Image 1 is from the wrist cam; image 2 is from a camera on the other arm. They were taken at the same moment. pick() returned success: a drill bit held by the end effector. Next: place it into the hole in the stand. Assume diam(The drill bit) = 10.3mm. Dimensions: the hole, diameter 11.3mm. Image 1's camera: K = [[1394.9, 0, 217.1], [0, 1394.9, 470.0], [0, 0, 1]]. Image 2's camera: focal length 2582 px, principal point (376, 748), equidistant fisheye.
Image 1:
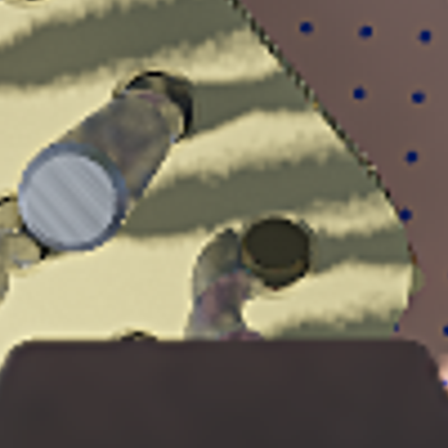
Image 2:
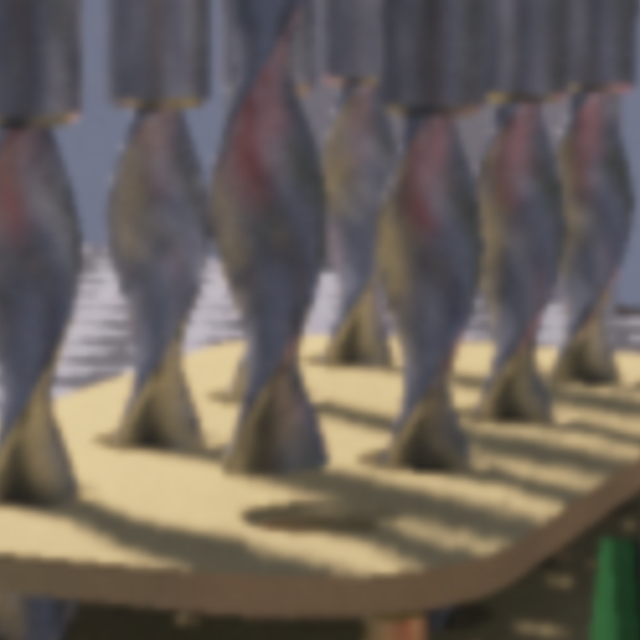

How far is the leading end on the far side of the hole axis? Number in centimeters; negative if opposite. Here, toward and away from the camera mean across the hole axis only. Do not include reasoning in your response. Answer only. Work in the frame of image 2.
0.6

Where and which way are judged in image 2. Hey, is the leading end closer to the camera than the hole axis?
no

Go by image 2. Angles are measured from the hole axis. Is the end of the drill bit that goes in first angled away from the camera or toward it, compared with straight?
away

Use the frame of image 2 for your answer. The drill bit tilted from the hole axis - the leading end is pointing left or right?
right
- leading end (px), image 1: (227, 261)
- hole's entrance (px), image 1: (275, 255)
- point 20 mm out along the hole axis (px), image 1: (273, 283)
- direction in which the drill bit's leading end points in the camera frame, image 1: [0.02, -0.39, 0.92]
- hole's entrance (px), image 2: (319, 517)
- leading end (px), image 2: (276, 468)
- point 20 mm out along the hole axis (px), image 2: (320, 285)
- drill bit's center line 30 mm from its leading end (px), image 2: (265, 127)
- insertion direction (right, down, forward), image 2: [-0.01, 0.95, 0.30]
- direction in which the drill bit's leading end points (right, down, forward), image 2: [0.02, 0.94, 0.35]
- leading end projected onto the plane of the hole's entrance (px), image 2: (276, 502)
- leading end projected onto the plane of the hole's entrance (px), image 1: (228, 257)
